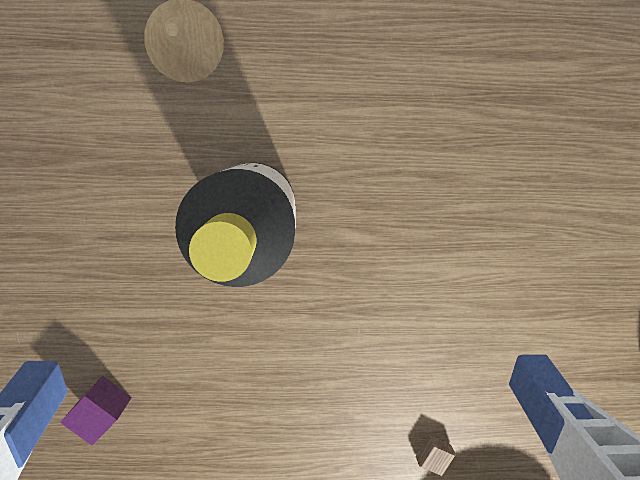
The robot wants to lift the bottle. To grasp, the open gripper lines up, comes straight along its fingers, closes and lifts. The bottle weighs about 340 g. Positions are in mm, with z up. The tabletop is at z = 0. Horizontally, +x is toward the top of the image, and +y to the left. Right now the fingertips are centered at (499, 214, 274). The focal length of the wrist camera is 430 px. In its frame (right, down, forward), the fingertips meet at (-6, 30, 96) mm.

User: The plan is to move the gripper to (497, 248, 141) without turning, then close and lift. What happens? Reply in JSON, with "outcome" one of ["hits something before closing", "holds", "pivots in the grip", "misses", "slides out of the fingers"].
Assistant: {"outcome": "holds"}

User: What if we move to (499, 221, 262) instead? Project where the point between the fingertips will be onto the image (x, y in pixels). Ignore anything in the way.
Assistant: (266, 348)

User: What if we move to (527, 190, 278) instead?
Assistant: (412, 256)

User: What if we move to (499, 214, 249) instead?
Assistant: (294, 327)

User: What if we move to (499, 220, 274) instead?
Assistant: (268, 373)

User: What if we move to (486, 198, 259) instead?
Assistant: (357, 384)

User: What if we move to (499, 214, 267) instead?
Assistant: (294, 358)

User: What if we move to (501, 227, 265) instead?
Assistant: (243, 348)
